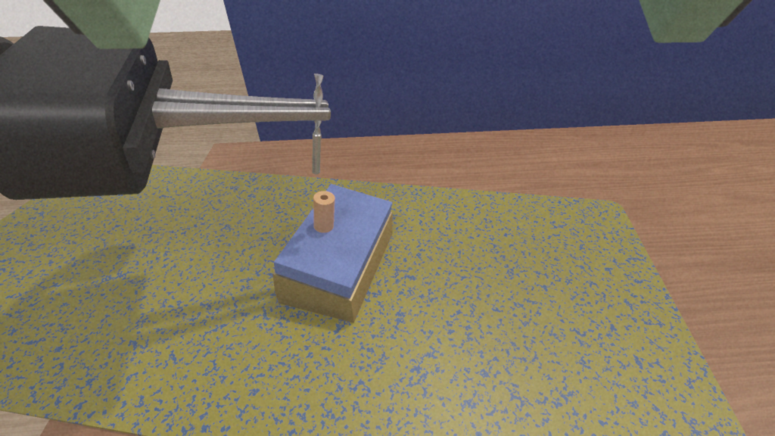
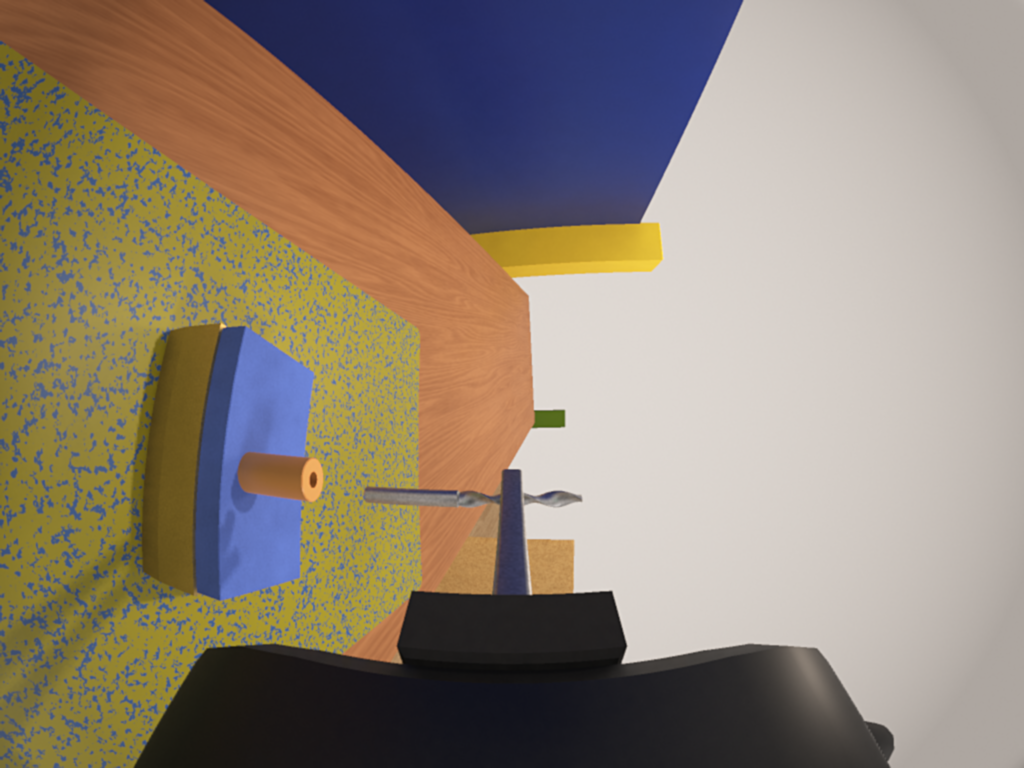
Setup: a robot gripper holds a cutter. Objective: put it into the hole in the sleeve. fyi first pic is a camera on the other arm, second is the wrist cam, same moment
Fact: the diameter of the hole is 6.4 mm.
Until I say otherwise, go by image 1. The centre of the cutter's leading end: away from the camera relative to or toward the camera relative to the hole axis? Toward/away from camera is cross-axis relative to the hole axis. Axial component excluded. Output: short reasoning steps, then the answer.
Image 1: leading end at [315, 172], hole at [324, 197]
Image 2: leading end at [365, 494], hole at [313, 479]
Let g be the gap along the axis, d the offset away from image 1's camera, and s the offset to the right in image 1
s ≈ -6.4 mm
In image 1 it looks 18.3 mm out along the axis: 0.77 g + 0.64 d + 0.01 s = 18.3
In image 2 it looks 18.8 mm out along the axis: 0.87 g - 0.2 d + 0.45 s = 18.8
Solving: g = 24.7 mm, d = -1.0 mm
So: Toward

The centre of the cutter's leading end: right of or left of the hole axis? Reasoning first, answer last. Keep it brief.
Leading end at [315, 172], hole at [324, 197]
Gap along the axis ≈ 24.7 mm
Pushed straight in, it lands at [316, 197]
Its miss has a component of 8.2 px left
Scale that way ≈ 1.28 px/mm
Offset = 8.2 / 1.28 = 6.4 mm
So: Left

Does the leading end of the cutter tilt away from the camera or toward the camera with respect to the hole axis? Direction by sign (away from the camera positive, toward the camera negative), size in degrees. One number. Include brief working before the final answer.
If it were straight, the cutter would be seen about 54° from end-on
It's seen about 54° from end-on
Its back end leans 54 - 54 = 0°
So: 0
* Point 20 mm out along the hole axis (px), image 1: [324, 177]
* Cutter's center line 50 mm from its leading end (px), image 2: [510, 499]
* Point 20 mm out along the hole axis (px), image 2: [360, 484]
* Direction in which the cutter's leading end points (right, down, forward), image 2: [-1.00, 0.00, 0.00]
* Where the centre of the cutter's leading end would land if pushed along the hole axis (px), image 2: [305, 488]

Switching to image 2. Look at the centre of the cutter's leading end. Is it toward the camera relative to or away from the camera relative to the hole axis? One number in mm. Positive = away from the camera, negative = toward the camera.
-5.5

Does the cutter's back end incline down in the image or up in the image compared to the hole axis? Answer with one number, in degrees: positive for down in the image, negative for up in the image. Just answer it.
-1
